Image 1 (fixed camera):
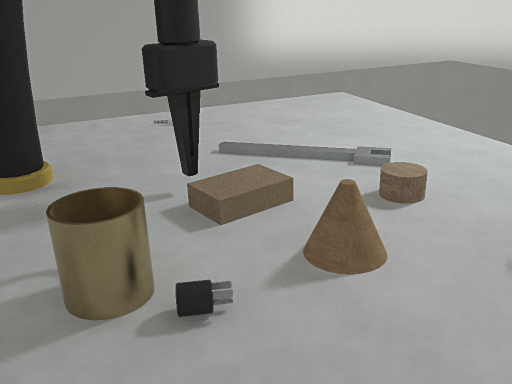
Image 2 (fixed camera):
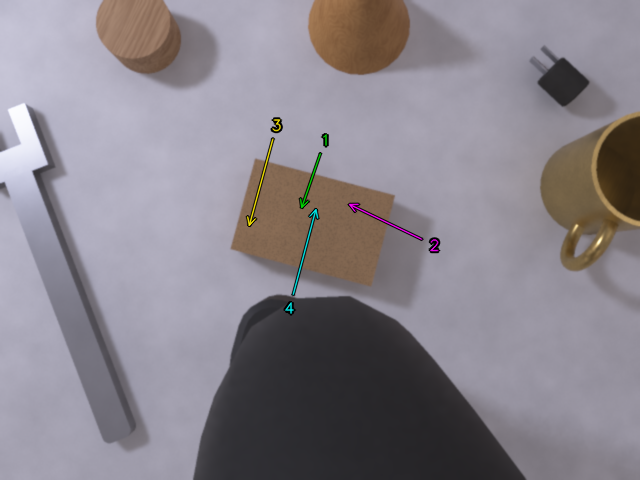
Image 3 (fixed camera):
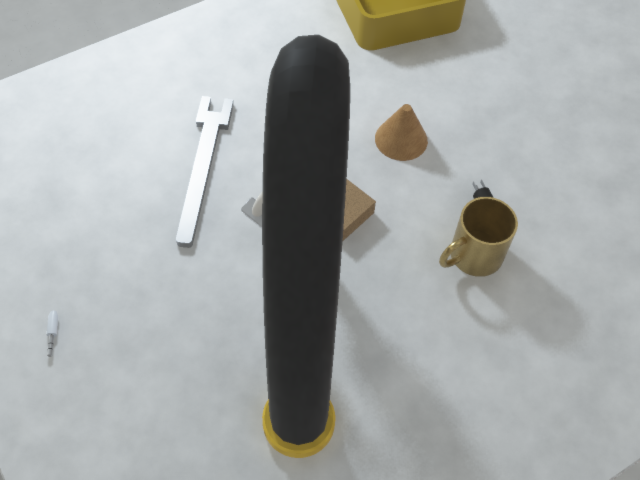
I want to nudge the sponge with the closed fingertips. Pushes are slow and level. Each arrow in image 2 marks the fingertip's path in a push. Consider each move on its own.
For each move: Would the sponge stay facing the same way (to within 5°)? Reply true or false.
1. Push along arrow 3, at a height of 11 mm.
false
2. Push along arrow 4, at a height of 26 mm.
true
